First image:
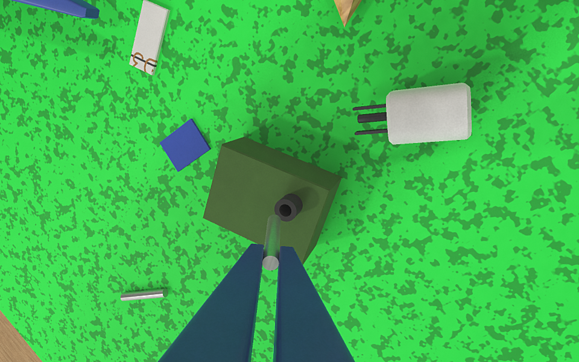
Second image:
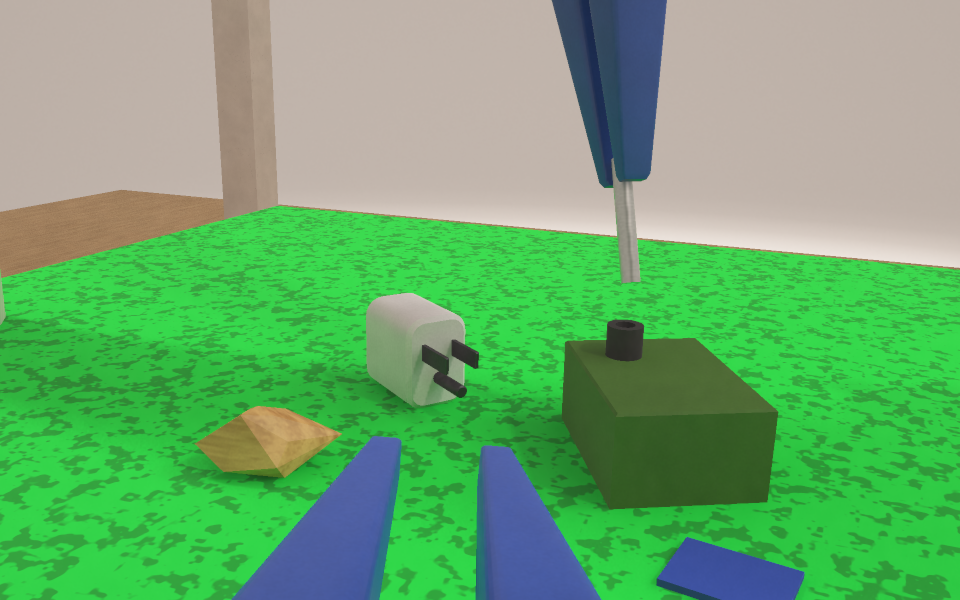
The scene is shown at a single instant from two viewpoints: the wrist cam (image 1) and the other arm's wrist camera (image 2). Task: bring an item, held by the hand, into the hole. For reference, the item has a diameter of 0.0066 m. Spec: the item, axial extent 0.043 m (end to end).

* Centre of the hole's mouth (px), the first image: [285, 210]
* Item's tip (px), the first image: [274, 220]
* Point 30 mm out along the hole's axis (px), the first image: [264, 230]
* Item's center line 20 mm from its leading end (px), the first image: [272, 238]
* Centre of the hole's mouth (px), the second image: [625, 324]
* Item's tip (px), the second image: [630, 282]
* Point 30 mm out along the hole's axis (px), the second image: [631, 239]
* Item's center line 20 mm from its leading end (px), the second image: [626, 224]
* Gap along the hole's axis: 15.1 mm
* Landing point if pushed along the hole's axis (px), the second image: [627, 325]
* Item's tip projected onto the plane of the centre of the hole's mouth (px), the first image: [284, 211]

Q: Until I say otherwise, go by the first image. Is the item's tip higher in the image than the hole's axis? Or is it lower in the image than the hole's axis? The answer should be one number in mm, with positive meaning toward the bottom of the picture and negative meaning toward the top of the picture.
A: 0.5

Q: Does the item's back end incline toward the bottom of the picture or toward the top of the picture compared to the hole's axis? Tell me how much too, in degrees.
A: 3° down

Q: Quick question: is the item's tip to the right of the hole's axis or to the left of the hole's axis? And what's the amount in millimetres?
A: 0.6 mm left

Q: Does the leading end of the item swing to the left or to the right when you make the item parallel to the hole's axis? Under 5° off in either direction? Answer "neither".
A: Right
